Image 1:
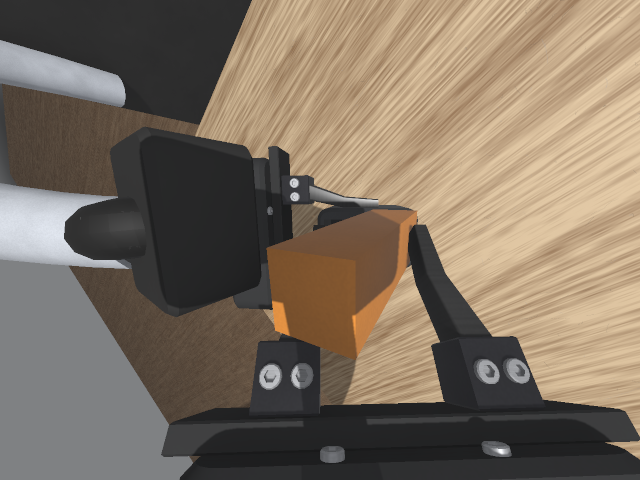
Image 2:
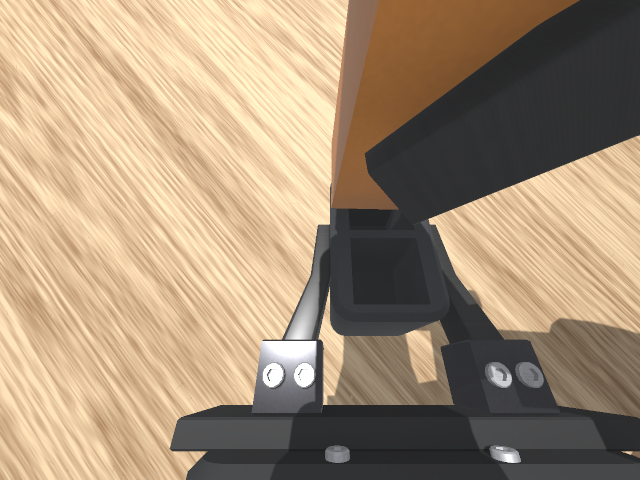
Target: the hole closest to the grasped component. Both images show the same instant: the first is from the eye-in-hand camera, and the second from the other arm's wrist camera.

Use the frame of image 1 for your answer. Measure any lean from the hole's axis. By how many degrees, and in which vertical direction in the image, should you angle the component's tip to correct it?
3° down
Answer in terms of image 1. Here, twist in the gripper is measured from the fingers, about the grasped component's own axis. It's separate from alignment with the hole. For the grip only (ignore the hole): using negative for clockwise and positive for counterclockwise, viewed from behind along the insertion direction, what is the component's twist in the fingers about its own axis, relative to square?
2°
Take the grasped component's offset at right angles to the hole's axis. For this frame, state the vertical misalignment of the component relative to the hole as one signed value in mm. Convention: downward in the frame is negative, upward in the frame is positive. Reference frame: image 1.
+6.7 mm
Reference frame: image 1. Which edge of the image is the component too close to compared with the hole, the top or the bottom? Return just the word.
top
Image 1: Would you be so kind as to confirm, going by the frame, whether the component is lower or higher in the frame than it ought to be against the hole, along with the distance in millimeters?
Higher, 6.7 mm
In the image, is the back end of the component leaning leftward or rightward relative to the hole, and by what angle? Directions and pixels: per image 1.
Leftward, 21°
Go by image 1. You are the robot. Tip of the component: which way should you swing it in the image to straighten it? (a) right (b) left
b
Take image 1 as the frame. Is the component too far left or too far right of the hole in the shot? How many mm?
Right, 2.3 mm
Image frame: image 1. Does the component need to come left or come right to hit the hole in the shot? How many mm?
Left, 2.3 mm
